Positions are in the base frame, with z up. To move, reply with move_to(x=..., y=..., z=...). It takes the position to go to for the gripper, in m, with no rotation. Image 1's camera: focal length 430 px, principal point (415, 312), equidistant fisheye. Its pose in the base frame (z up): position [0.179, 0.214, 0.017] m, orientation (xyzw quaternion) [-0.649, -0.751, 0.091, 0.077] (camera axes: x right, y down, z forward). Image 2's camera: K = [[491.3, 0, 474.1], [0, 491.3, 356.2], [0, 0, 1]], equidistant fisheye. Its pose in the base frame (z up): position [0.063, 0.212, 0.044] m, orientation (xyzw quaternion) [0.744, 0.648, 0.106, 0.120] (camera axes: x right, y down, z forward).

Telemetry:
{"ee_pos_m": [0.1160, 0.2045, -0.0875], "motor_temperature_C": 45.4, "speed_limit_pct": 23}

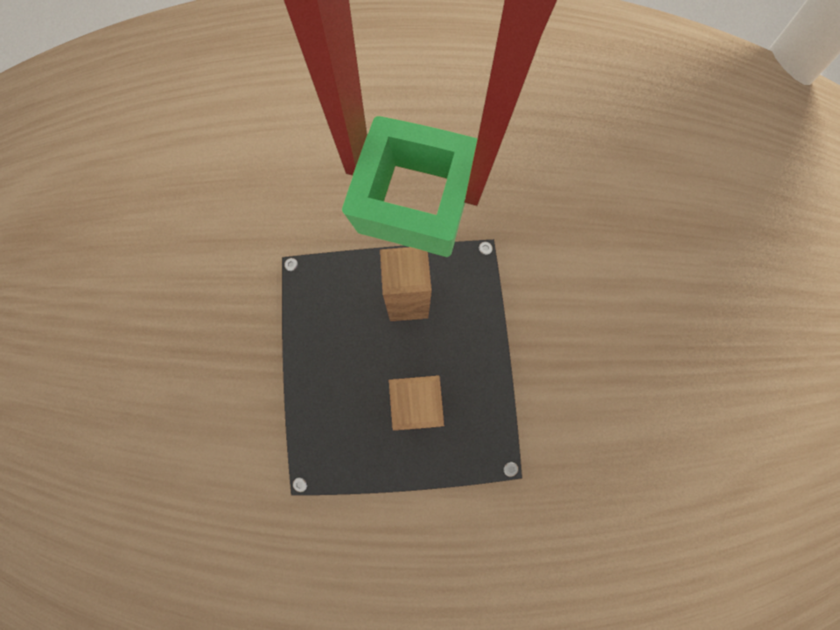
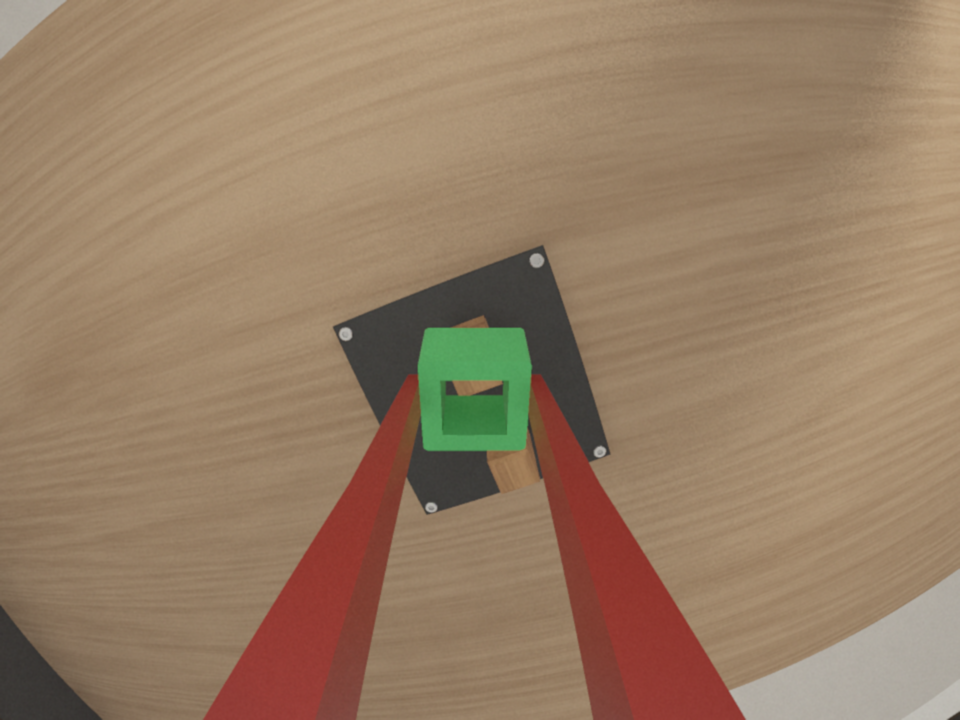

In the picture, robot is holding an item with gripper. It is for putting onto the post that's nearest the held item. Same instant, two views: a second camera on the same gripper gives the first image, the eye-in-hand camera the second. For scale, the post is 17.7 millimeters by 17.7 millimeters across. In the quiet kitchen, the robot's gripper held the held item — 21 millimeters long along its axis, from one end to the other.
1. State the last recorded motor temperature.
45.4 C
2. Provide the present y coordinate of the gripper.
0.2045
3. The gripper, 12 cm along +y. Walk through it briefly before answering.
Now at [0.1160, 0.2045, -0.0875]
Move by [0.0000, 0.1200, 0.0000]
x: 0.1160 + 0.0000 = 0.1160
y: 0.2045 + 0.1200 = 0.3245
z: -0.0875 + 0.0000 = -0.0875
Answer: move_to(x=0.1160, y=0.3245, z=-0.0875)
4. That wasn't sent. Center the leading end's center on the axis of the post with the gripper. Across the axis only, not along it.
move_to(x=0.1281, y=0.2023, z=-0.0875)
